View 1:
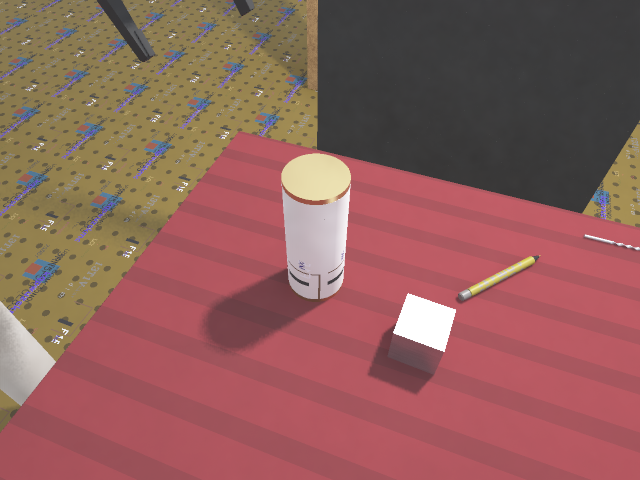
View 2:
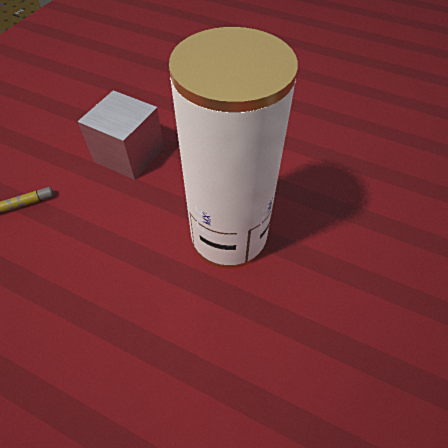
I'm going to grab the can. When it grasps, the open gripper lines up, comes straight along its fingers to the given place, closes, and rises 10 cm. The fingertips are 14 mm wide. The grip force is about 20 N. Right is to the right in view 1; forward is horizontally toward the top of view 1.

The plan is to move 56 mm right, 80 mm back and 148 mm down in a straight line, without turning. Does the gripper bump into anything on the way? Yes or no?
No
